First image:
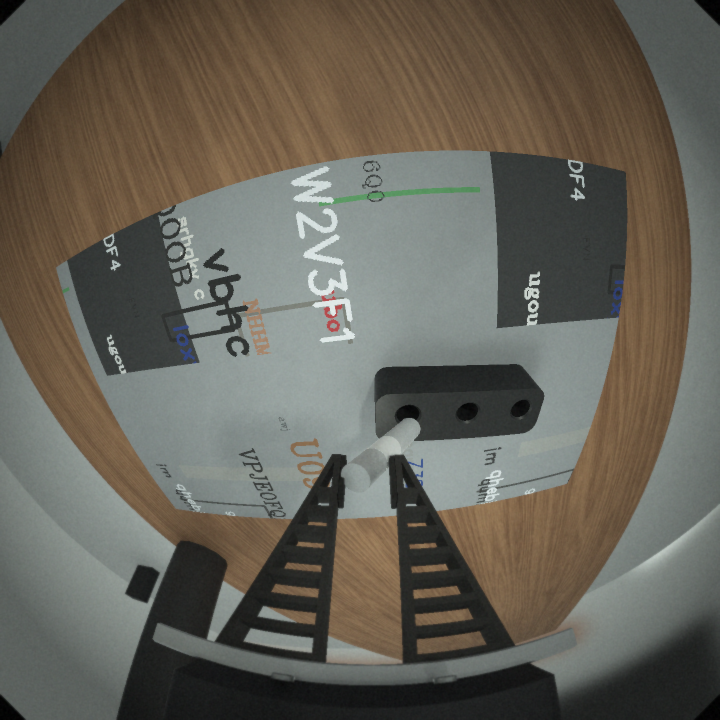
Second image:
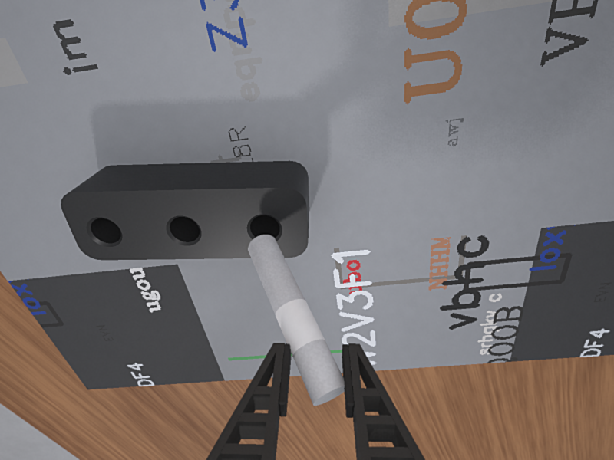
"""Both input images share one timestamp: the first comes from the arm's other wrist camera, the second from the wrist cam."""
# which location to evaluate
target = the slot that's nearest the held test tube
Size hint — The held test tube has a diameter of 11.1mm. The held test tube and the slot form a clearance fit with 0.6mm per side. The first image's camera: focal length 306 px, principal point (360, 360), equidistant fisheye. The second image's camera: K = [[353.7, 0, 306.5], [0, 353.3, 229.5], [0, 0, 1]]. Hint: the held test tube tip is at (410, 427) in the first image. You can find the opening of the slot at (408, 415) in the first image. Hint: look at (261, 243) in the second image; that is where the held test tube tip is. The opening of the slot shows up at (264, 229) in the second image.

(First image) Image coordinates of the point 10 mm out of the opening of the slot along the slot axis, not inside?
(410, 427)

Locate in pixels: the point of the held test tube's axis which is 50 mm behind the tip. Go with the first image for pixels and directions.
(367, 467)

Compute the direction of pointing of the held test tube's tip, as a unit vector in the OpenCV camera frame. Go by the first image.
[0.45, -0.09, 0.89]

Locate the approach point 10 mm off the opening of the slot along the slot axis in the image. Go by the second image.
(261, 243)

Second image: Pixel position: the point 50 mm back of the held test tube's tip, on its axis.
(317, 366)

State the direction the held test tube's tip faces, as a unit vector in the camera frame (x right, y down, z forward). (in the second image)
[-0.41, -0.72, 0.57]

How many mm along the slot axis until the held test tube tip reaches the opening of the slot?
10.1 mm

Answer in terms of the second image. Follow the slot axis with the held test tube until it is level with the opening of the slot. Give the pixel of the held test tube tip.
(264, 229)

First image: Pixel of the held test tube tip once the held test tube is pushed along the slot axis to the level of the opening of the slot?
(408, 415)

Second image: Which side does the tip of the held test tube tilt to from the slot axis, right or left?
left

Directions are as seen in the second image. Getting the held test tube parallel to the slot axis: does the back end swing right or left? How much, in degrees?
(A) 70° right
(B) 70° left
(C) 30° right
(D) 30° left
D

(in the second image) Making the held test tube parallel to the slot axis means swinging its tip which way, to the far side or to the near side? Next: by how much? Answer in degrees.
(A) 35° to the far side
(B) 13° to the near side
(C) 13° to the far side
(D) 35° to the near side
C

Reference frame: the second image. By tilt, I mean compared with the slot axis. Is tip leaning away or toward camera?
toward
